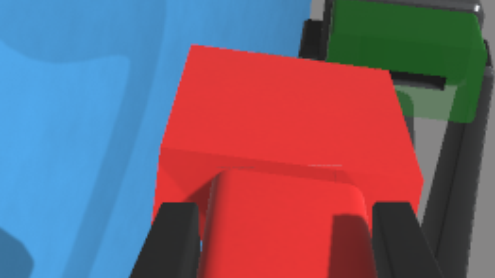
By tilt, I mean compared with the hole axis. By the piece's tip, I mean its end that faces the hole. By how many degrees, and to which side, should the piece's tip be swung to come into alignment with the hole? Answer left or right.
5 degrees, right
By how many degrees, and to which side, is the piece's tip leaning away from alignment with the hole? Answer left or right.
5 degrees, left
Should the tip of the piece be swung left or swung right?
It should be swung right.
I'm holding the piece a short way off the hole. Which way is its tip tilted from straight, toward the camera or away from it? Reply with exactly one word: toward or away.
away
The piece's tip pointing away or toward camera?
away
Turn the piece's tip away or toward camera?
toward
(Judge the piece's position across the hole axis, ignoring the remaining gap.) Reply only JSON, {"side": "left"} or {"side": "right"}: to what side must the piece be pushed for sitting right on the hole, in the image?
{"side": "right"}
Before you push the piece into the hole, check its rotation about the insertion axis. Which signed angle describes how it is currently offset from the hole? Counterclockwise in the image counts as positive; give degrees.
-3°
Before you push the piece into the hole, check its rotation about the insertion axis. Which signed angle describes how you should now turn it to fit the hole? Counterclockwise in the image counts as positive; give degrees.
+3°
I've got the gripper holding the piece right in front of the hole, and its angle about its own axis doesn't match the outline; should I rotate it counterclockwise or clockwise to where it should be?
Rotate it 3° counterclockwise.
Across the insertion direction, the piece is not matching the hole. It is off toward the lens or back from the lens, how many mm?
Toward the lens, 2.7 mm.
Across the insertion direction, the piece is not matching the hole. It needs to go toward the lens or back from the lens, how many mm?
Back from the lens, 2.7 mm.
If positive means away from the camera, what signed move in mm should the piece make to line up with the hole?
+2.7 mm
